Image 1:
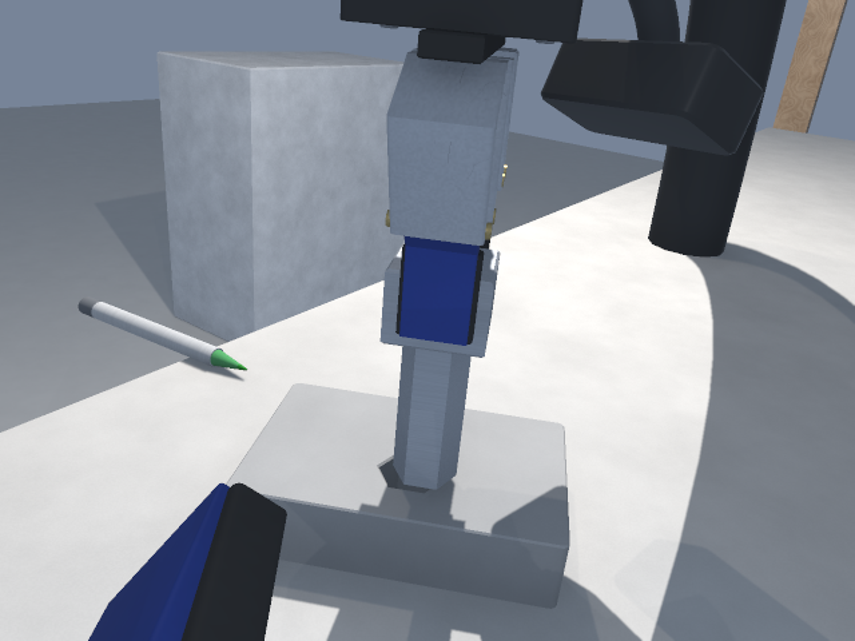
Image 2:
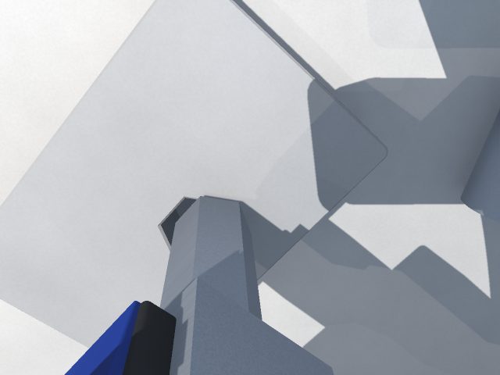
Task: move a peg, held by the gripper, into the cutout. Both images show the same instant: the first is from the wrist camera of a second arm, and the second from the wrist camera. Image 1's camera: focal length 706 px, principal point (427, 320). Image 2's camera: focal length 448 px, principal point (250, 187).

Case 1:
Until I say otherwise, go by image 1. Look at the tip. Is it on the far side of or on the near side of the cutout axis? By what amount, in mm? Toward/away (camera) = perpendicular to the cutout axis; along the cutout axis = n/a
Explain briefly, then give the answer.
Image 1: tip at (424, 470), cutout at (411, 471)
Image 2: tip at (213, 228), cutout at (199, 231)
Let g be the gap along the axis, d the offset away from image 1's camera, and s the offset to the right in image 1
s ≈ 4.9 mm
In image 1 it looks 0.9 mm out along the axis: 0.8 g + 0.59 d - 0.01 s = 0.9
In image 2 it looks 4.3 mm across the axis (right is positive): -0.87 d + 0.49 s = 4.3
Solving: g = 2.8 mm, d = -2.2 mm
Answer: 2.2 mm to the near side
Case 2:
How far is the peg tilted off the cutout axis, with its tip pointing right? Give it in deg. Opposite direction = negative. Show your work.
Tip at (424, 470)
50 mm back along its center line: (436, 351)
If it were straight, that would be at (436, 351)
The difference has a component of 0.0 px left
At about 2.9 px/mm, that's 0.0 / 2.9 = 0.0 mm
Its tail end leans asin(0.0 / 50) = 0° that way
Answer: 0
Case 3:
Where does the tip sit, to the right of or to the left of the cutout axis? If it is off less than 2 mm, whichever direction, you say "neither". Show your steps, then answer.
Tip at (424, 470), cutout at (411, 471)
Gap along the axis ≈ 2.8 mm
Pushed straight in, it lands at (423, 476)
Its miss has a component of 13.0 px right
Scale that way ≈ 2.65 px/mm
Offset = 13.0 / 2.65 = 4.9 mm
Answer: right
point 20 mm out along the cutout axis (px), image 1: (415, 426)
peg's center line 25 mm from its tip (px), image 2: (212, 275)
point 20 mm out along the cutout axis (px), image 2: (196, 267)
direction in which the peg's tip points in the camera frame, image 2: [-0.06, -0.41, 0.91]
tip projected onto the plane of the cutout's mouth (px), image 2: (213, 224)
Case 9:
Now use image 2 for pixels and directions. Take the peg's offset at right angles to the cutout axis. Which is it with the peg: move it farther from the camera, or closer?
Move it farther from the camera, 3.1 mm.
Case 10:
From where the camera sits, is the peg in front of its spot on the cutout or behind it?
in front
